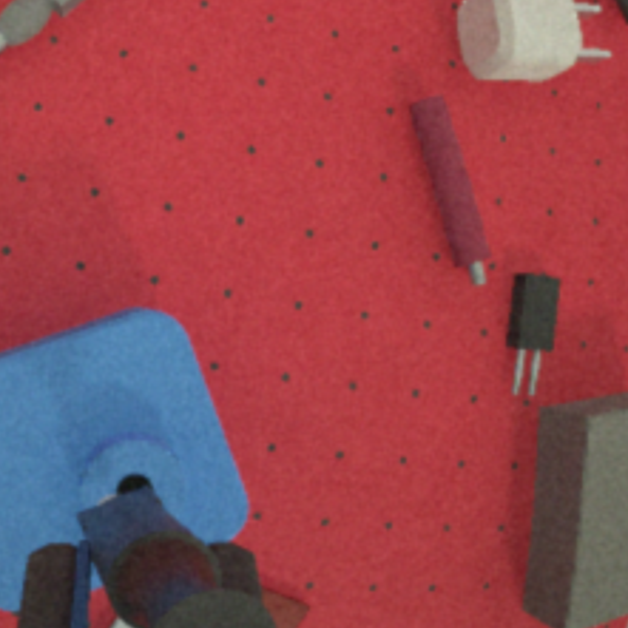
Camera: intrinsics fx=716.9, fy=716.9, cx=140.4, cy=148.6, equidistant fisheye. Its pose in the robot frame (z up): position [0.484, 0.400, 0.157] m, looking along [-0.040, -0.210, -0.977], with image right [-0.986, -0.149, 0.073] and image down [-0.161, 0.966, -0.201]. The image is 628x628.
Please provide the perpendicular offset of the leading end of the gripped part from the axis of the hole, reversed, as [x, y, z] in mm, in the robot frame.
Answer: [-3.5, -2.4, 0.0]

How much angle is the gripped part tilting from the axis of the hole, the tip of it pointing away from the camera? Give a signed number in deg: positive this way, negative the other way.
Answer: 5

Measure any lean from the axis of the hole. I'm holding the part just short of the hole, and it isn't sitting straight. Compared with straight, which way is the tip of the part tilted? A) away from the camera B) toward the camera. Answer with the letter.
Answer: A

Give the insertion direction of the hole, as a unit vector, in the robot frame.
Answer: [0.00, 0.00, -1.00]

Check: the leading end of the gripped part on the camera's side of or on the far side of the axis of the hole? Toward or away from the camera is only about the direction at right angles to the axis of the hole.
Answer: far side

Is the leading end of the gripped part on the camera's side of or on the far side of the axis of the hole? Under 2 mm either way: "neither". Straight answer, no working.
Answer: neither

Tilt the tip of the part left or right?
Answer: Right

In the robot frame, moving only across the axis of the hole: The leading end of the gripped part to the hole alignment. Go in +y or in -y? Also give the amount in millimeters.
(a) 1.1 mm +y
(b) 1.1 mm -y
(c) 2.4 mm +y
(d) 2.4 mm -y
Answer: d

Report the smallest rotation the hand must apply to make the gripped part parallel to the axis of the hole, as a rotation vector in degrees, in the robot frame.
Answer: [-7, 4, 0]

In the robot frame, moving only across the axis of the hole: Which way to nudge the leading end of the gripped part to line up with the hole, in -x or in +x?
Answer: -x
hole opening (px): [134, 491]
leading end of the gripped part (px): [113, 511]
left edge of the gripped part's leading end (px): [95, 514]
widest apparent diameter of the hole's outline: 39 px
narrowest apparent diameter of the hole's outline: 36 px
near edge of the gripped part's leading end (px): [109, 494]
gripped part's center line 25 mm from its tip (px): [138, 547]
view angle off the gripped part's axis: 13°
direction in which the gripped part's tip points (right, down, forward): [-0.16, 0.31, 0.94]
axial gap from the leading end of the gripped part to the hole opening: 5.3 mm
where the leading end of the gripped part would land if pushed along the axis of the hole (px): [111, 501]
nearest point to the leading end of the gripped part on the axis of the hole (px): [137, 499]
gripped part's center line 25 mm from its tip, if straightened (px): [120, 568]
